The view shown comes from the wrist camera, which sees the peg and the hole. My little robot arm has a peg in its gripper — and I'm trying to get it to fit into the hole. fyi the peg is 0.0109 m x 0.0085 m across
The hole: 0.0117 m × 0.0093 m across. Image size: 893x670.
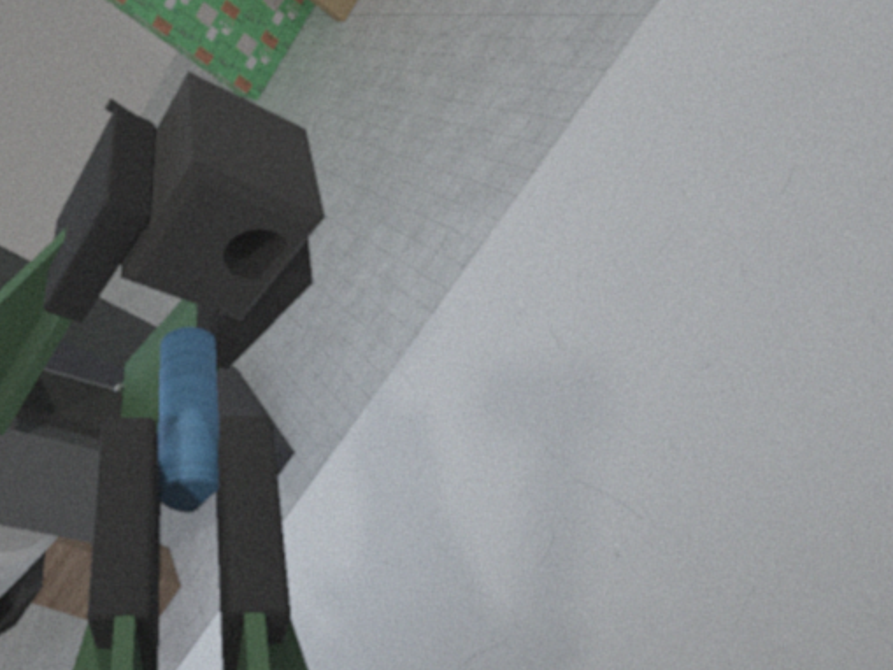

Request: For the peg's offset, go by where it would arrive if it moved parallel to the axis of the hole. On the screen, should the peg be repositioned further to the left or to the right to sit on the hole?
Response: It should be repositioned further to the right.
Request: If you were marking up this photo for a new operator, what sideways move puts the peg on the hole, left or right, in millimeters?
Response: Right, 13.4 mm
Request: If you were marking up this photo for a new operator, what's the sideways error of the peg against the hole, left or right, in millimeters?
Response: Left, 13.4 mm
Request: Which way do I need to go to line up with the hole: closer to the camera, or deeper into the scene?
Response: Closer to the camera.
